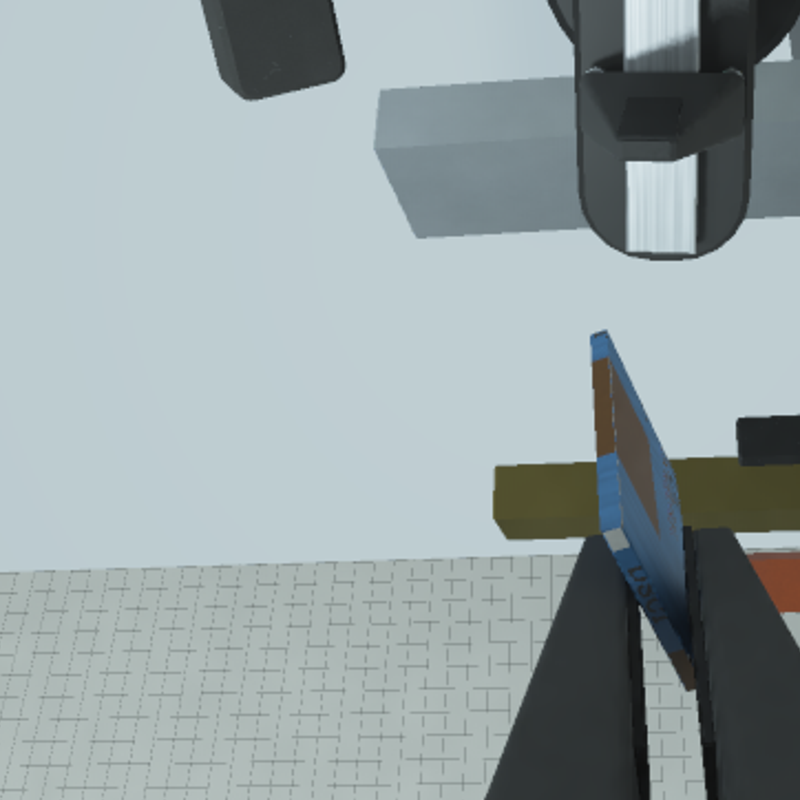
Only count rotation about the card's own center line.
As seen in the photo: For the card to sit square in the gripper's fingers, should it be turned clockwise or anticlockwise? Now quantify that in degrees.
clockwise, 17°

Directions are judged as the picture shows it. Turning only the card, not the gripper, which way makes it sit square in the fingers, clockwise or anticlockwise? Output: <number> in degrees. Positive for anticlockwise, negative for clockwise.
-17

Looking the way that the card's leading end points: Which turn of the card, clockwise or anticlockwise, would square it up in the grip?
clockwise
